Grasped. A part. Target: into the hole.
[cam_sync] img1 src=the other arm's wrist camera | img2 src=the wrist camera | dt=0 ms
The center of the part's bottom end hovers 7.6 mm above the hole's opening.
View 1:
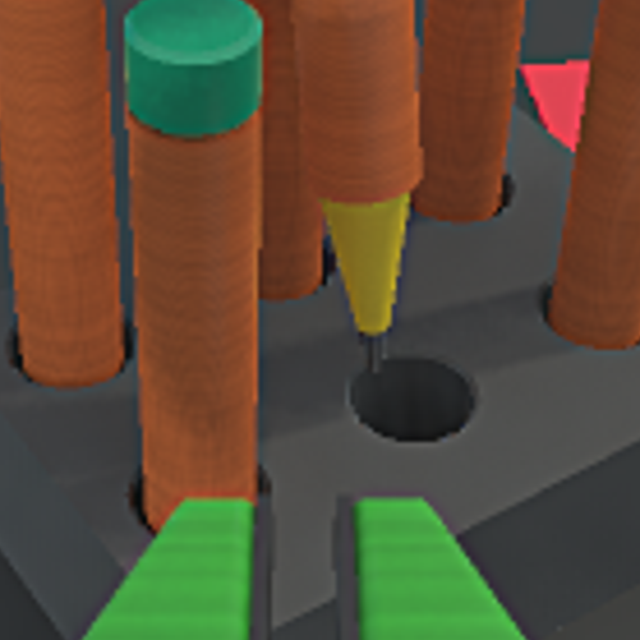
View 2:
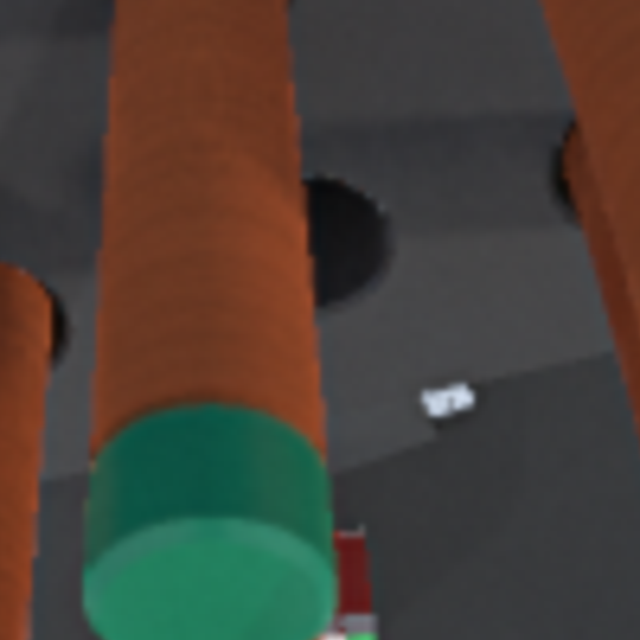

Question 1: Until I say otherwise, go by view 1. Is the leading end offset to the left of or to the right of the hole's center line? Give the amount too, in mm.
5.7 mm left
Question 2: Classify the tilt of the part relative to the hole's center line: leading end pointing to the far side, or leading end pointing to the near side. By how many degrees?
7 degrees to the near side
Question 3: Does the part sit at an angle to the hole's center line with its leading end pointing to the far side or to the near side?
Near side
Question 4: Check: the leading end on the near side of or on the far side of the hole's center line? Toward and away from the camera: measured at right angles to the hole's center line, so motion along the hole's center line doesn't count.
Near side
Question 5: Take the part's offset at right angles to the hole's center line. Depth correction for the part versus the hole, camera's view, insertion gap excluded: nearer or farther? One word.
farther
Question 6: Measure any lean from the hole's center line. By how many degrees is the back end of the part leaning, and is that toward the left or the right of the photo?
7°, toward the left.
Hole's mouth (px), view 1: (412, 394)
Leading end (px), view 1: (376, 370)
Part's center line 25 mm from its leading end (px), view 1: (366, 223)
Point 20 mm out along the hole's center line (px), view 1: (421, 294)
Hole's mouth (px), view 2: (302, 249)
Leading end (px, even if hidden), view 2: (244, 303)
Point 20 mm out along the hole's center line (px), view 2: (313, 377)
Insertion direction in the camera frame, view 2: [-0.01, -0.67, 0.74]
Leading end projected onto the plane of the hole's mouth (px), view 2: (242, 257)
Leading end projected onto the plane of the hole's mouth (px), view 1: (373, 407)
